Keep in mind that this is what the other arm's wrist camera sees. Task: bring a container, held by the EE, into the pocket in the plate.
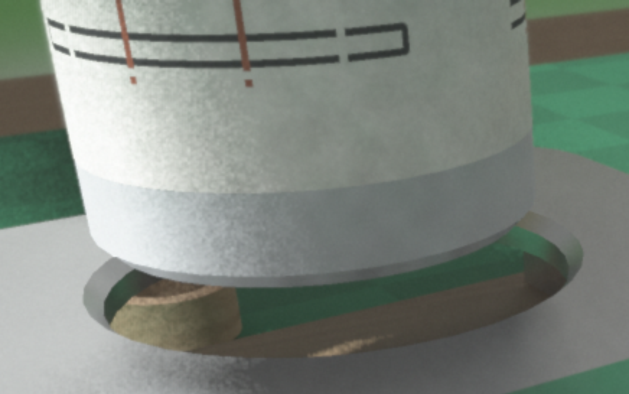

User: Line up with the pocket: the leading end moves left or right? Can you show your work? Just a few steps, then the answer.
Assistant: Leading end at [322, 218], pocket at [341, 262]
Gap along the axis ≈ 6.1 mm
Pushed straight in, it lands at [328, 264]
Its miss has a component of 13.3 px left
Scale that way ≈ 7.83 px/mm
Offset = 13.3 / 7.83 = 1.7 mm
So: right
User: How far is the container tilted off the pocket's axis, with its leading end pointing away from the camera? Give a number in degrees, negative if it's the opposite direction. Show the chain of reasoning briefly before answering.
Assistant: Leading end at [322, 218]
20 mm back along its center line: [301, 60]
If it were straight, that would be at [301, 60]
The difference has a component of 0.0 px toward the camera
At about 1.5 px/mm, that's 0.0 / 1.5 = 0.0 mm
Its top leans asin(0.0 / 20) = 0° that way
So: 0
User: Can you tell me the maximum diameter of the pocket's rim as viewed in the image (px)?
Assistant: 467 px
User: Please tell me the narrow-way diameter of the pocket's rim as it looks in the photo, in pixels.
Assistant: 147 px
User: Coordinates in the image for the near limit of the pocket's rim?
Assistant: [353, 346]
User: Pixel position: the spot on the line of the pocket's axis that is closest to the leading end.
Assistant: [335, 217]
